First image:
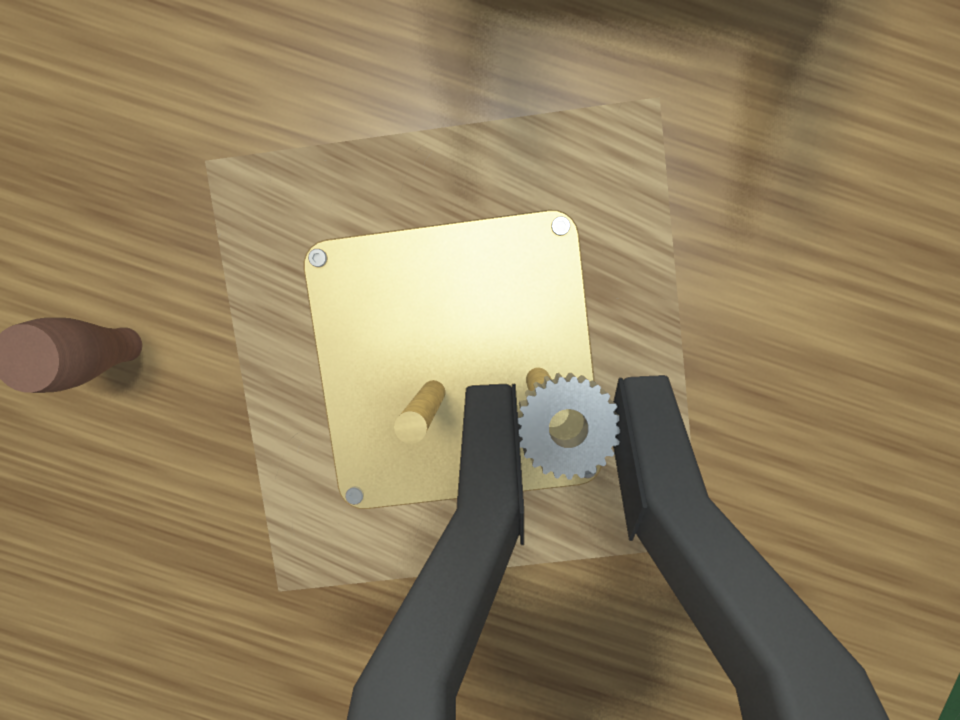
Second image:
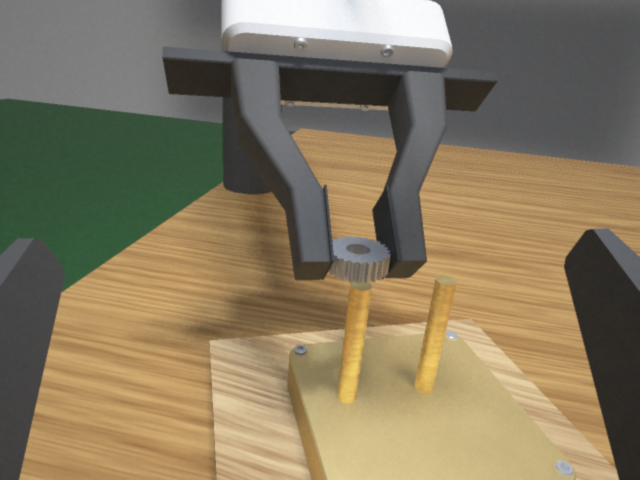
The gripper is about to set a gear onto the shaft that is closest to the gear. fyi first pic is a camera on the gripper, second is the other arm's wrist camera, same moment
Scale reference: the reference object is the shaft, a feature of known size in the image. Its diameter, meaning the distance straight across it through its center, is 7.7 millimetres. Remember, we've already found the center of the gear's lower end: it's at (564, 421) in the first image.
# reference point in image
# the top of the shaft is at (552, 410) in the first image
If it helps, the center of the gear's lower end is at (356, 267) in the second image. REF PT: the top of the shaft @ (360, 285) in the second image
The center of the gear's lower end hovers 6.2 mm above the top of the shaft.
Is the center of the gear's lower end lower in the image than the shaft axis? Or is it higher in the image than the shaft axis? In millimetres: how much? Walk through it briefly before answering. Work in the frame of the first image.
Leading end at (564, 421), shaft at (552, 410)
Gap along the axis ≈ 6.2 mm
Pushed straight on, it lands at (561, 415)
Its miss has a component of 4.7 px down in the image
Scale that way ≈ 4.22 px/mm
Offset = 4.7 / 4.22 = 1.1 mm
So: 1.1 mm lower
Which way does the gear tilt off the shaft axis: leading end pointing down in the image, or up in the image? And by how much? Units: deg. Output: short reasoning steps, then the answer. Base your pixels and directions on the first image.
Leading end at (564, 421)
10 mm back along its center line: (570, 431)
If it were straight, that would be at (569, 431)
The difference has a component of 0.1 px up in the image
At about 4.75 px/mm, that's 0.1 / 4.75 = 0.0 mm
Its tail end leans asin(0.0 / 10) = 0° that way
So: 0°
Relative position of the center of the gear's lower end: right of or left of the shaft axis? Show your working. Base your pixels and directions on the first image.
Leading end at (564, 421), shaft at (552, 410)
Gap along the axis ≈ 6.2 mm
Pushed straight on, it lands at (561, 415)
Its miss has a component of 9.7 px right
Scale that way ≈ 4.3 px/mm
Offset = 9.7 / 4.3 = 2.3 mm
So: Right
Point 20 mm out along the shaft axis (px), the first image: (561, 430)
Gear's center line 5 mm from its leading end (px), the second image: (357, 255)
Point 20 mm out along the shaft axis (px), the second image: (367, 232)
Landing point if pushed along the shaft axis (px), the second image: (354, 283)
